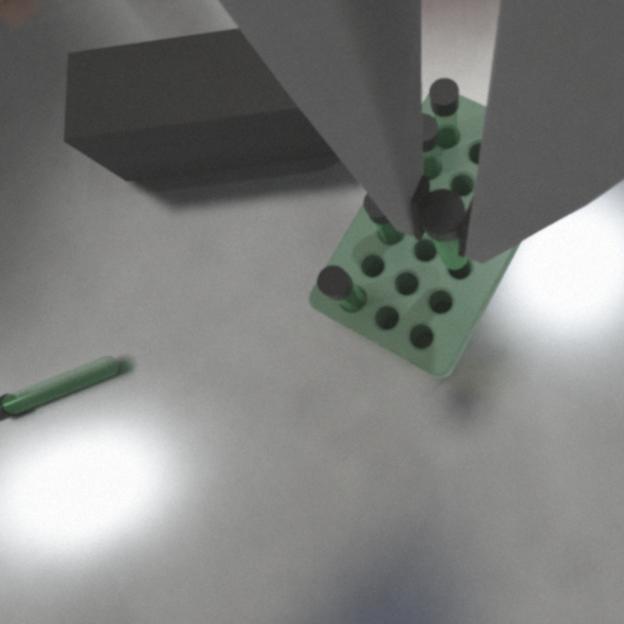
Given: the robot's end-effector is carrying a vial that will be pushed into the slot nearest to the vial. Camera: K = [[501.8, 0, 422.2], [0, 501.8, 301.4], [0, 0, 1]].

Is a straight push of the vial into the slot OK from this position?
No. Swing the vial's top 2° to the right and 6° toward the top of the picture, pivoting on its leading end. Move the vial 1.5 mm to the right and 4.0 mm toward the top of the picture. Then slide it straight in.
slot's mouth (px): [459, 267]
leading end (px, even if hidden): [454, 257]
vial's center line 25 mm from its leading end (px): [450, 241]
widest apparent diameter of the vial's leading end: 24 px
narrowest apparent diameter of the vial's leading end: 23 px
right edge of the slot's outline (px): [471, 266]
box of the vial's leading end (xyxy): [443, 245, 466, 268]
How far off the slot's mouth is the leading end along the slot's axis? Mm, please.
Hard to tell when looking along the axis: about 21 to 42 mm. A look from the side would settle it.
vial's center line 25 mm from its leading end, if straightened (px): [453, 233]
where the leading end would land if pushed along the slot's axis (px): [455, 276]
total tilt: 6°
